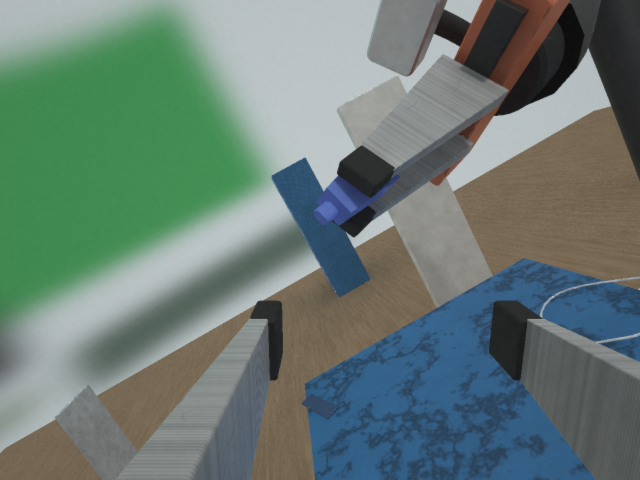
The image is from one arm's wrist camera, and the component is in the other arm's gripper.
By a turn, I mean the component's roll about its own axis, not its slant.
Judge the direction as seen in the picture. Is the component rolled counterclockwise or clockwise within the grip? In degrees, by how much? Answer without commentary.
15° clockwise

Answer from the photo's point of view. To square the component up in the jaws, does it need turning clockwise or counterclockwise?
Counterclockwise

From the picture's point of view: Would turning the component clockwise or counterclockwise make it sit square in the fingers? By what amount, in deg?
15° counterclockwise

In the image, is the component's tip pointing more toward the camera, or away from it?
Toward

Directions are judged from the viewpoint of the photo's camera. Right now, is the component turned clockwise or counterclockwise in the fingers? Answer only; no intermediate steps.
Clockwise
